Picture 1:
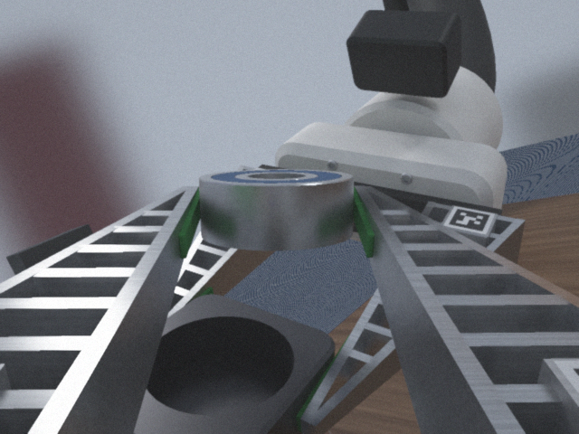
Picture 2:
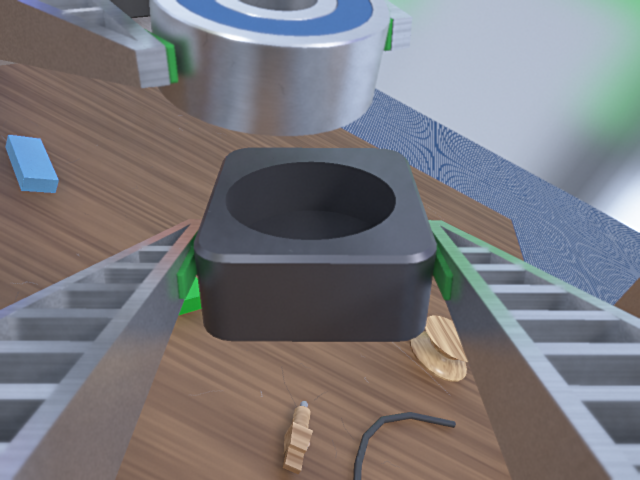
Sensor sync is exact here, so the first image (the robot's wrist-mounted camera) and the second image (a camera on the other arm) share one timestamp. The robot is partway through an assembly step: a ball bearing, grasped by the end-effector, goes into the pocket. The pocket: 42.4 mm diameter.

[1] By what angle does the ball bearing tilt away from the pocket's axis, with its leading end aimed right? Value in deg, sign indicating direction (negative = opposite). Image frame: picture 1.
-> 0
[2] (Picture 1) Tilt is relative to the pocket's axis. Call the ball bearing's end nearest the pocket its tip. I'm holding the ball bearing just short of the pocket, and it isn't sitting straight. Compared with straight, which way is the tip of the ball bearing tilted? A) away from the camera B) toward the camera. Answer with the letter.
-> B
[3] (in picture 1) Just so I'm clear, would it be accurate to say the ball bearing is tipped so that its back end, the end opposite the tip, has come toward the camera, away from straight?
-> No
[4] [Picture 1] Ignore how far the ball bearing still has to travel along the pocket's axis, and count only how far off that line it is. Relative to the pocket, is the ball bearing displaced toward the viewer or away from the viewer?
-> Away from the viewer
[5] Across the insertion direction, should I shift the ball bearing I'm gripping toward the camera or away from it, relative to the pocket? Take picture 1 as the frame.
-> I should shift it toward the camera.
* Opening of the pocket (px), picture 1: (219, 359)
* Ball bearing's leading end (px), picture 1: (277, 232)
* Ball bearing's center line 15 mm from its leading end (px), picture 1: (276, 178)
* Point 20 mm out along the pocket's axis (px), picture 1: (215, 298)
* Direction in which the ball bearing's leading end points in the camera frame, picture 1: [0.01, 0.98, 0.18]
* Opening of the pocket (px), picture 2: (310, 195)
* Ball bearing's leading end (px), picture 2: (266, 77)
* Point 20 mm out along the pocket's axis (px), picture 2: (310, 118)
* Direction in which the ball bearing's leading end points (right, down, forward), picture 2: [-0.13, 0.74, 0.66]
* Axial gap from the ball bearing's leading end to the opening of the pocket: 34 mm
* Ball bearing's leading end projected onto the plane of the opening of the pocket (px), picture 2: (273, 231)
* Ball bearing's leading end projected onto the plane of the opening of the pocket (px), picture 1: (277, 335)
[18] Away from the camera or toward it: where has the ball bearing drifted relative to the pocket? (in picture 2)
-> Toward it
